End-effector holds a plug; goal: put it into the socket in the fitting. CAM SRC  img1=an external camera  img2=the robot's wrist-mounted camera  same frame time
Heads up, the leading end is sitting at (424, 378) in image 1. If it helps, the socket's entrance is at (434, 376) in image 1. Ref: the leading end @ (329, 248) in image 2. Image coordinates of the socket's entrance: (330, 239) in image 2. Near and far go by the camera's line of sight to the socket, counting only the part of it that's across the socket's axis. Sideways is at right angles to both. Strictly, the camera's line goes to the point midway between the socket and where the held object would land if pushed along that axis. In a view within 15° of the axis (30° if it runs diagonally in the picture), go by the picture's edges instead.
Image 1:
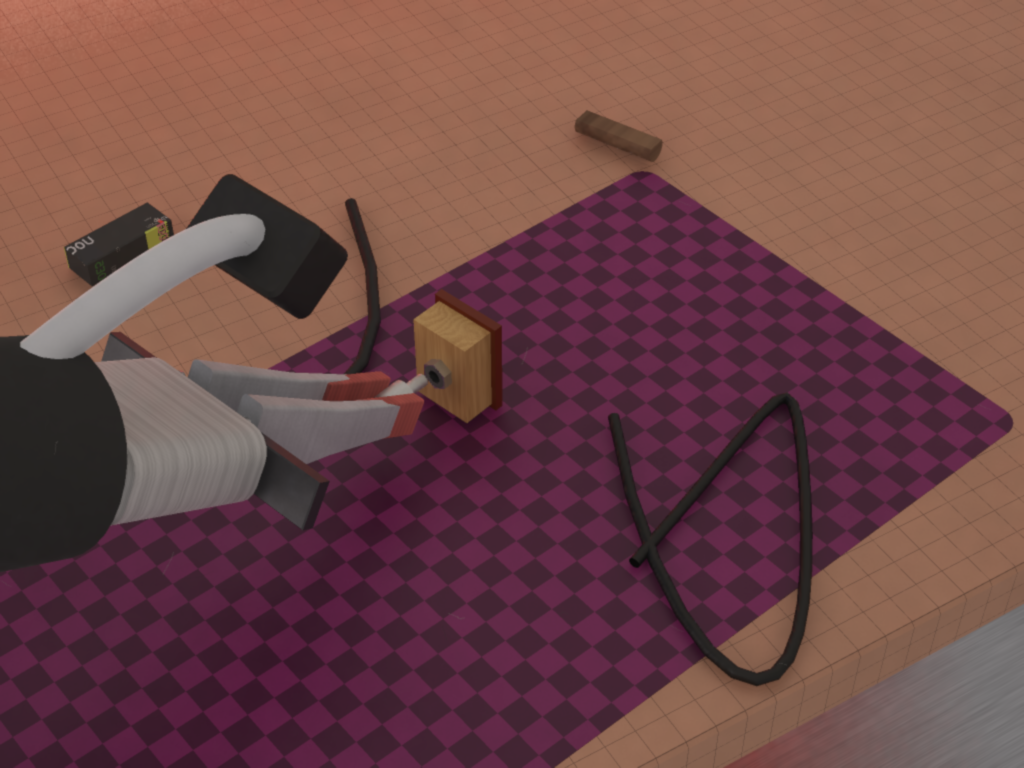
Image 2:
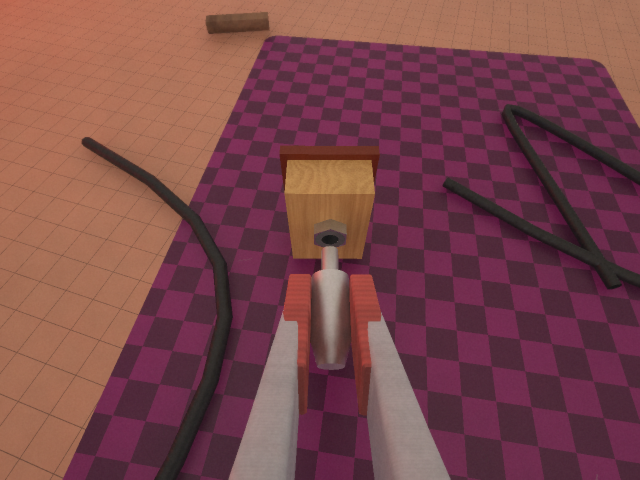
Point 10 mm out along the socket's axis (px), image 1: (416, 389)
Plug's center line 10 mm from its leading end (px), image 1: (406, 391)
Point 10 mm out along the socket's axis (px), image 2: (330, 264)
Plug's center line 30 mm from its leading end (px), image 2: (330, 337)
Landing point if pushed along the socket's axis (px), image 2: (329, 235)
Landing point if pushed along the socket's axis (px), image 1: (433, 371)

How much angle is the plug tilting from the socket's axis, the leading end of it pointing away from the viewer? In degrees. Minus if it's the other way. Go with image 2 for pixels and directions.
0

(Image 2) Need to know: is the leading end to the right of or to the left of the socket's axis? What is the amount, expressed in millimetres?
Left, 0.1 mm

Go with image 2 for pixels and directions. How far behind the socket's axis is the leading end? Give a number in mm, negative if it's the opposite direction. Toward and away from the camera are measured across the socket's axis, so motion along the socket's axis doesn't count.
-2.8

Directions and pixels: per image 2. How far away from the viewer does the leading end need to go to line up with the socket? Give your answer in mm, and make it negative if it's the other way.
2.8

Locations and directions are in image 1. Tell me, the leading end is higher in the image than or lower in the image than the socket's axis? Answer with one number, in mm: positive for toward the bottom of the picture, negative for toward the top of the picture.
-1.8

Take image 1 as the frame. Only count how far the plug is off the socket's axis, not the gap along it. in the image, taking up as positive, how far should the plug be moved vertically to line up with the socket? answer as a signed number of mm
-1.8 mm
